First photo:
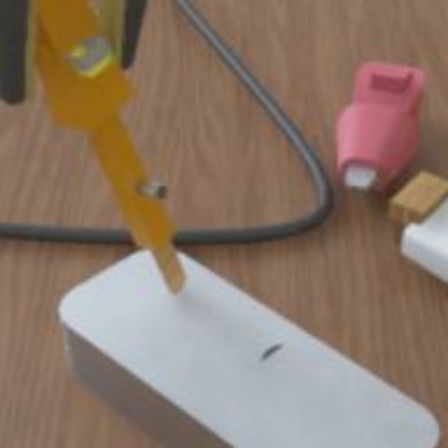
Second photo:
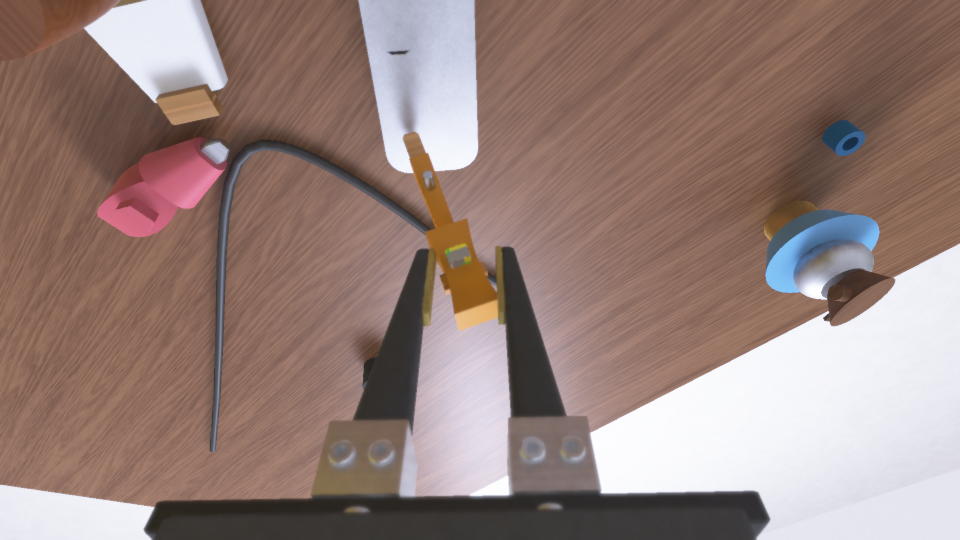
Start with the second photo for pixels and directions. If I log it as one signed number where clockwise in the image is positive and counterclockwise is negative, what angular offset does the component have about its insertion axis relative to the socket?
-6.4°

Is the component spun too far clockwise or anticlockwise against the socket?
anticlockwise

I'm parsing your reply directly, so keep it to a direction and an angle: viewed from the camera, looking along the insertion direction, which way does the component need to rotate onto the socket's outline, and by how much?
clockwise 6.4°

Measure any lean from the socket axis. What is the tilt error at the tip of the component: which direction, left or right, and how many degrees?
Left, 13.2°

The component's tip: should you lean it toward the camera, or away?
away

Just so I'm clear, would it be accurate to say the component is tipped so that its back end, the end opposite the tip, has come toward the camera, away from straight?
No

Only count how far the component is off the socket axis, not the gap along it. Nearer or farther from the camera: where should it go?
nearer

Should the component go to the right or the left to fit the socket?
It should go to the left.

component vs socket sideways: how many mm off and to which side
4 mm, right

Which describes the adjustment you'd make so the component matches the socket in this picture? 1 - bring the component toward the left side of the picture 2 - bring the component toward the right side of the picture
1
